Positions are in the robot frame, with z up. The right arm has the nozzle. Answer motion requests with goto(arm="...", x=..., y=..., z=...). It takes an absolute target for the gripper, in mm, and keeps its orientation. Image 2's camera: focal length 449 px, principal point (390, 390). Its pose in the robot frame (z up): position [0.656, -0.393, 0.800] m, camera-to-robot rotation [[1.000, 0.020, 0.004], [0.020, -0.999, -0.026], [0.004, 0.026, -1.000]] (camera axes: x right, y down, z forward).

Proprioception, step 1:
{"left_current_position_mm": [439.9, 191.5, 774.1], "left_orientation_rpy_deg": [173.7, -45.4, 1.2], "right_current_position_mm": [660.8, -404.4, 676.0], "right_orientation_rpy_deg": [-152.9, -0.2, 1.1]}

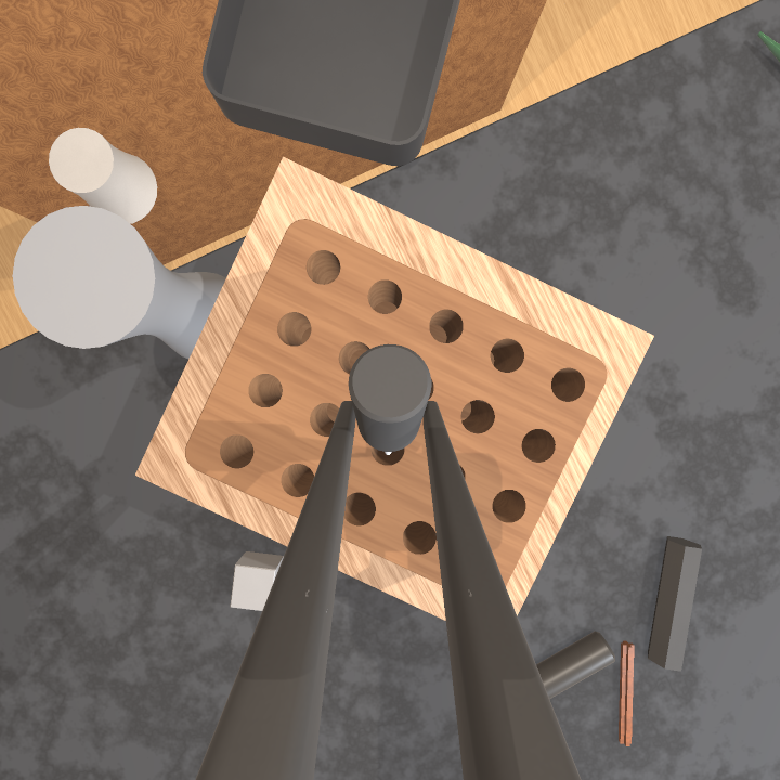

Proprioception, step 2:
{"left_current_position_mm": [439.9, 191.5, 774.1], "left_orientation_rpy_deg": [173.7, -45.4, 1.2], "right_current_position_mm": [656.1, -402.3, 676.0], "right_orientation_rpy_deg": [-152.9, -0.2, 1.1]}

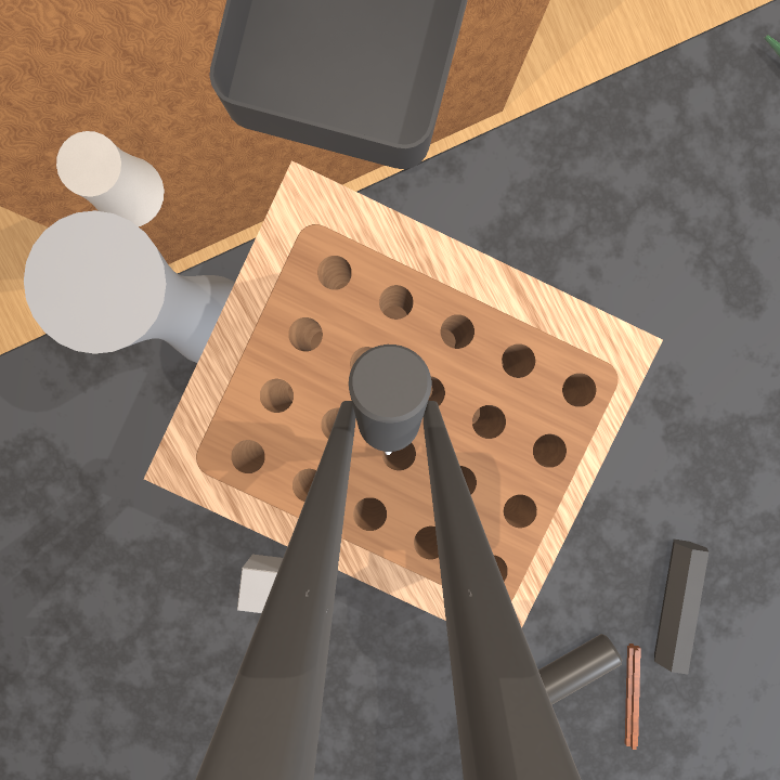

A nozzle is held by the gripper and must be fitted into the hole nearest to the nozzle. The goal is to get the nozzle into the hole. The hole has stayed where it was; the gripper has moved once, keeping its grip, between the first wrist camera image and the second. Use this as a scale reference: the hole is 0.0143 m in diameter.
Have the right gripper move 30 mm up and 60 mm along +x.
goto(arm="right", x=716.1, y=-402.3, z=706.0)
